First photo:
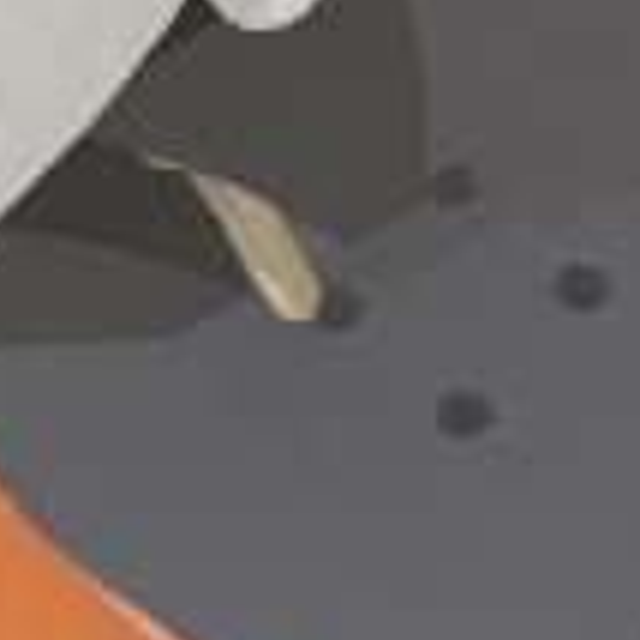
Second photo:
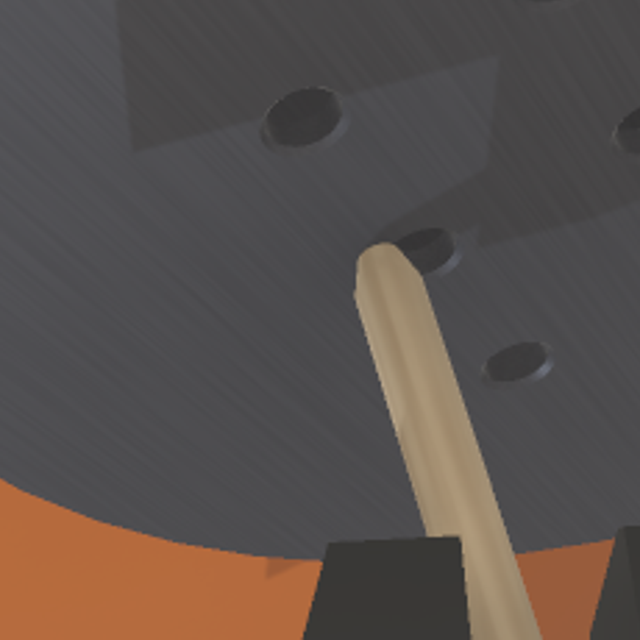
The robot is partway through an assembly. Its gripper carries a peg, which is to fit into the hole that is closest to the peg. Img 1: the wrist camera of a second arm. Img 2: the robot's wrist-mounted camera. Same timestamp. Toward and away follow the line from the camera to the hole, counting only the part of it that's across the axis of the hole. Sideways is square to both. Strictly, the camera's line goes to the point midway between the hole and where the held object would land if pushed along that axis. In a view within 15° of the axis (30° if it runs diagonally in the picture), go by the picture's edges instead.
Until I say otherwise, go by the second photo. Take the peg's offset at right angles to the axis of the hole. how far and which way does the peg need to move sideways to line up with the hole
2.6 mm right
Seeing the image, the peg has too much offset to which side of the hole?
The left
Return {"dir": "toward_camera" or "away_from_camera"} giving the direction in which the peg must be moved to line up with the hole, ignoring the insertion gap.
{"dir": "away_from_camera"}
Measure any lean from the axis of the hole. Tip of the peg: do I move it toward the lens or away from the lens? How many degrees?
Away from the lens, 2°
